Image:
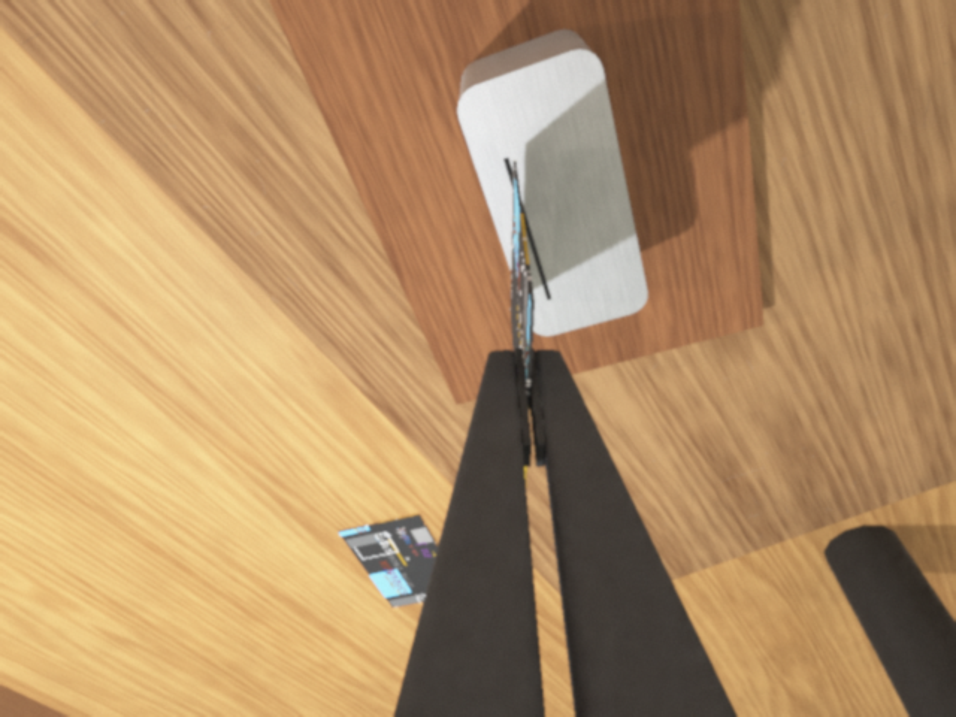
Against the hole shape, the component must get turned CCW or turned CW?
CCW

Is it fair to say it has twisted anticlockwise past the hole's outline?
No

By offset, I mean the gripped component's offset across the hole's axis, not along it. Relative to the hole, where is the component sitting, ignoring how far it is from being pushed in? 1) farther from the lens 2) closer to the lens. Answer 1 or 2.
2

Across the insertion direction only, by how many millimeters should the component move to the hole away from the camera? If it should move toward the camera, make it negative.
+1.2 mm

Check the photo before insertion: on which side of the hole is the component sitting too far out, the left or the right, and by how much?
The left, 5.7 mm

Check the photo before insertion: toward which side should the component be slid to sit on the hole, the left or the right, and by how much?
The right, 5.7 mm

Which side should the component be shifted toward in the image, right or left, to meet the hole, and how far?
Right, 5.7 mm
